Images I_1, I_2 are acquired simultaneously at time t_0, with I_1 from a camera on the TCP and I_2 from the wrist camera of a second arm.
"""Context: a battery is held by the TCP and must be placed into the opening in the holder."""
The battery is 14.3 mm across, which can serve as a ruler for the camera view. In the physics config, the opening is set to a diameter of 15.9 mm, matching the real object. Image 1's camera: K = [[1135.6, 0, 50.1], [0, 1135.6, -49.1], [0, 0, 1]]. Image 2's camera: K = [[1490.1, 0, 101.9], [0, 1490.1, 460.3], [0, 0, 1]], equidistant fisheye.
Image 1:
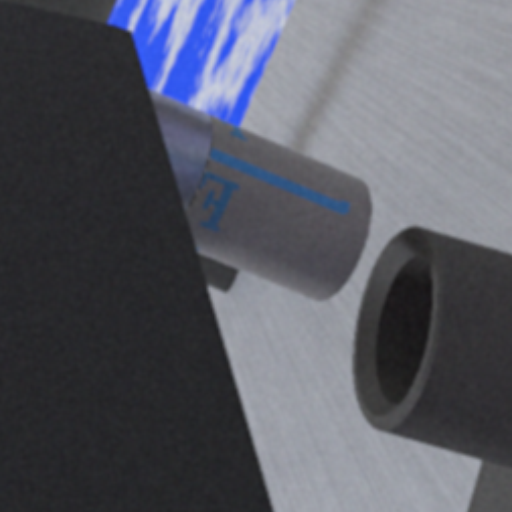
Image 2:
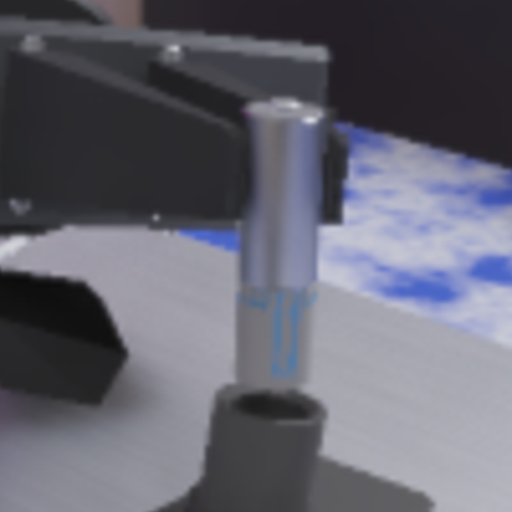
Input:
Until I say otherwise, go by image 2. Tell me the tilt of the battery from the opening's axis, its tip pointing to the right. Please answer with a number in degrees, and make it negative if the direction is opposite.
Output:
6
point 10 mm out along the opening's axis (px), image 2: [279, 351]
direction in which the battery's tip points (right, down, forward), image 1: [0.91, 0.40, 0.09]
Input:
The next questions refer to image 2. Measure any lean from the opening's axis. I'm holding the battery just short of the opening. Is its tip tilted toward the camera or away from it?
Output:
Away from the camera.
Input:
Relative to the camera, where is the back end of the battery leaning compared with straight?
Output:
Toward the camera
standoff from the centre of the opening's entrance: 7.2 mm
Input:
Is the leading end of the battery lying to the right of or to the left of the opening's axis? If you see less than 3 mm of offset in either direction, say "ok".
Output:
ok
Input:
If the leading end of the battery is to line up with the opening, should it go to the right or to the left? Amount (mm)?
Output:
right, 0.5 mm
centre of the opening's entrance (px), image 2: [271, 401]
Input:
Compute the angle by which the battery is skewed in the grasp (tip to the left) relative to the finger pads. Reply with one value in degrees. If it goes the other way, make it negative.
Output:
-8
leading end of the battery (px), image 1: [339, 239]
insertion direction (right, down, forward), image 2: [-0.12, 0.92, 0.38]
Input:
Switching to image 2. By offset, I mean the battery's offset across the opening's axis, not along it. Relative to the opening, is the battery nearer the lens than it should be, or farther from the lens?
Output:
Nearer
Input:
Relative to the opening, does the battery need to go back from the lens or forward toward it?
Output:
Back from the lens, 7.3 mm.
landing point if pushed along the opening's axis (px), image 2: [266, 413]
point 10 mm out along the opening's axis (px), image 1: [304, 298]
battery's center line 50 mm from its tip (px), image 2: [284, 109]
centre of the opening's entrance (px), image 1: [392, 324]
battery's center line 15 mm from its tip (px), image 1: [218, 188]
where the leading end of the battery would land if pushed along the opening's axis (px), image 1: [401, 258]
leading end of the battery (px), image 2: [272, 377]
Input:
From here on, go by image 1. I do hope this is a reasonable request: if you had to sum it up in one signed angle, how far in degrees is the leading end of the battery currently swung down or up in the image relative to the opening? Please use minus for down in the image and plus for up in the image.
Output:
-6°
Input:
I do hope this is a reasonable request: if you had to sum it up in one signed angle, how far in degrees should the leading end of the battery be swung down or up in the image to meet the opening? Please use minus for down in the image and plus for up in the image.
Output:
+6°
